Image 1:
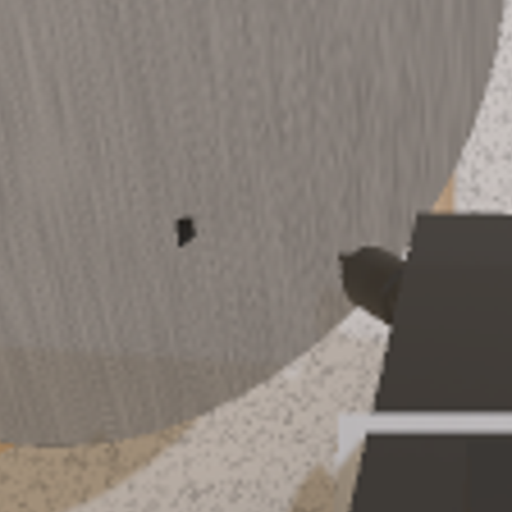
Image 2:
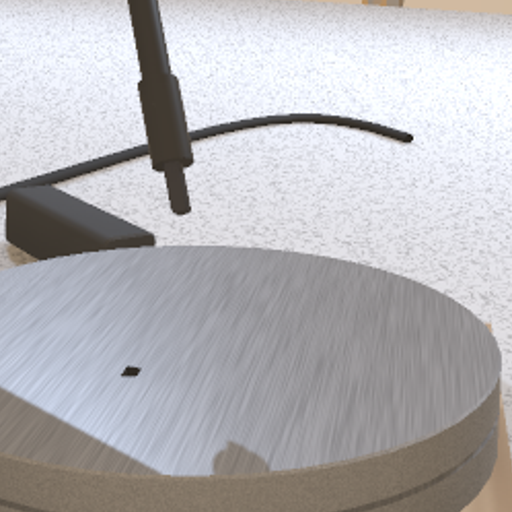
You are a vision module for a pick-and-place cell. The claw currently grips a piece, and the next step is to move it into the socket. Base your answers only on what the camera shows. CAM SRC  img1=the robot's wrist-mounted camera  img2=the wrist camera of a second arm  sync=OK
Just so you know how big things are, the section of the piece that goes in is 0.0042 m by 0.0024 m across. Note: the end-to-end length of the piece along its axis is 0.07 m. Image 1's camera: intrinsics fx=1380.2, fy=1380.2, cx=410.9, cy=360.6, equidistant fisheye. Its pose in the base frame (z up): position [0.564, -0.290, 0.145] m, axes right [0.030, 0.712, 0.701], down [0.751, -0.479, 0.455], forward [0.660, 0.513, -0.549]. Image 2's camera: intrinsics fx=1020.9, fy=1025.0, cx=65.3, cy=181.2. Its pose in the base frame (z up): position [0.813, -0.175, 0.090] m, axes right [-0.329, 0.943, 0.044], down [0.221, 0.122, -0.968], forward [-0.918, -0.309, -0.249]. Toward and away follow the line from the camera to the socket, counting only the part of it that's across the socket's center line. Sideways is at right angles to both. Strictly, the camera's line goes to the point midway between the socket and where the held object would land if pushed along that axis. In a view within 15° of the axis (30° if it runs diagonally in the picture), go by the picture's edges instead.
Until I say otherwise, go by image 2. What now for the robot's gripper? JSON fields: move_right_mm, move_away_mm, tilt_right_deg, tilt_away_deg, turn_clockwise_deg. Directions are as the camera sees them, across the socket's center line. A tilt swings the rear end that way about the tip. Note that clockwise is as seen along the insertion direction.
{"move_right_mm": -8.8, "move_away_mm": -2.4, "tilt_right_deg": 8, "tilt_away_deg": -29, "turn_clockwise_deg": -2}
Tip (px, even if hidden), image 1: (349, 266)
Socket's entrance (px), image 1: (186, 230)
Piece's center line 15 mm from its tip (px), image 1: (390, 288)
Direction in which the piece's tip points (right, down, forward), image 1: [-0.33, -0.22, 0.92]
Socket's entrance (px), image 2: (131, 371)
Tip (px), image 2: (182, 212)
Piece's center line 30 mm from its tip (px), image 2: (149, 38)
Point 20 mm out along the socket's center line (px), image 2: (127, 251)
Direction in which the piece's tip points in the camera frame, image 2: [0.15, 0.94, -0.29]
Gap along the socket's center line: 25.4 mm
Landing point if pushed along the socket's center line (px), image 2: (186, 364)
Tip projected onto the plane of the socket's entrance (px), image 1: (232, 177)
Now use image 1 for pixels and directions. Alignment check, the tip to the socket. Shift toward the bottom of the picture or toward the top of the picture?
Down
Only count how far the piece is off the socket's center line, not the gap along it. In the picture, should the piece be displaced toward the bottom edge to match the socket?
Yes
